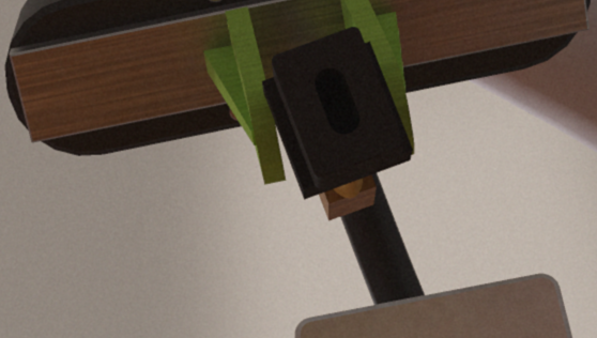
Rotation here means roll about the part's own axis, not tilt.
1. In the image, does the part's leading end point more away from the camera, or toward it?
toward
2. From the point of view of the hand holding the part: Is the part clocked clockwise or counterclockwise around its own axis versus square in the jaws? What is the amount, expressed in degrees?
9° clockwise
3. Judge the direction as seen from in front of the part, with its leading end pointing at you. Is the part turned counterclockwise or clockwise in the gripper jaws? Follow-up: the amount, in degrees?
9° counterclockwise
